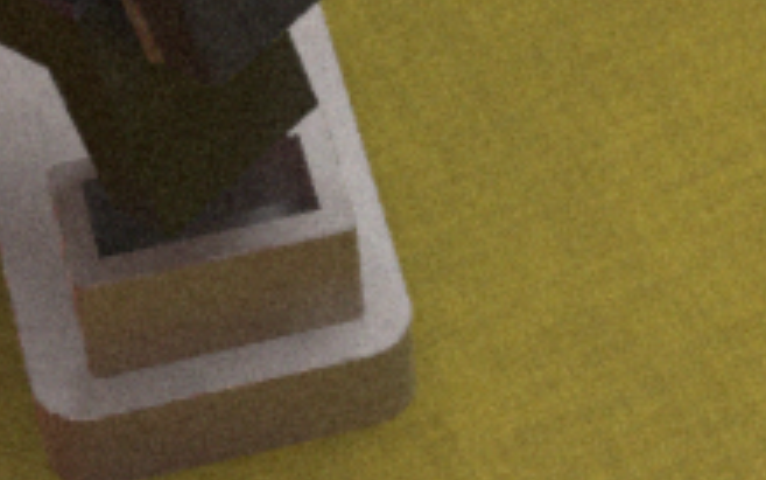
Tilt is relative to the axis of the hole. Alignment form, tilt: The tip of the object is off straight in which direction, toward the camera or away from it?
The tip is off straight by 10° toward the camera.
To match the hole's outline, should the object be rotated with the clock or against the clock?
with
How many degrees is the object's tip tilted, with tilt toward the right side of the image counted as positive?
12°
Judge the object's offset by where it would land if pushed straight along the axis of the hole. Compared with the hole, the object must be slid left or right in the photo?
Left
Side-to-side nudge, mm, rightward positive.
-2.9 mm
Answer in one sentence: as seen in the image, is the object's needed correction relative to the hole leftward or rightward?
Its needed correction is leftward.
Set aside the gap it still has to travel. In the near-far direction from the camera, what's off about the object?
It's too near the camera.
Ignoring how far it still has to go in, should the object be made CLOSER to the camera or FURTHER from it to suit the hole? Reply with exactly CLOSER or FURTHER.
FURTHER
